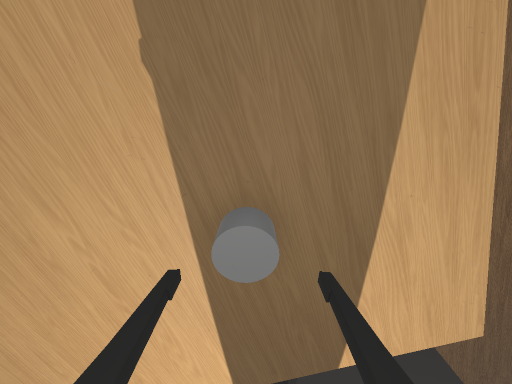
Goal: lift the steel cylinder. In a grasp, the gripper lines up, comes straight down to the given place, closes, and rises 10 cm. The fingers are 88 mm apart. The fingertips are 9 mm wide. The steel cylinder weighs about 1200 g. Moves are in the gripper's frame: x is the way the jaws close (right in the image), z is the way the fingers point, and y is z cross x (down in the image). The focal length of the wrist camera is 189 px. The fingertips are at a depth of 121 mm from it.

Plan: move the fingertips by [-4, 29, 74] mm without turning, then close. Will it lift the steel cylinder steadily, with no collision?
Yes.

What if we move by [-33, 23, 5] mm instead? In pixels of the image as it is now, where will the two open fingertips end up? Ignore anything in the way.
[140, 294] and [265, 296]

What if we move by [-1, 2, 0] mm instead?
[179, 276] and [316, 278]

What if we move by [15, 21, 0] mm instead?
[205, 299] and [335, 300]

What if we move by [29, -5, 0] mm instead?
[227, 268] and [364, 270]

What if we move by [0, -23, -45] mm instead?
[130, 313] and [364, 316]

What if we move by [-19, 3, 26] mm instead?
[168, 252] and [283, 254]

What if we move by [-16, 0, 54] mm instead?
[185, 229] and [282, 231]

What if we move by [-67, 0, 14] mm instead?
[91, 257] and [217, 260]
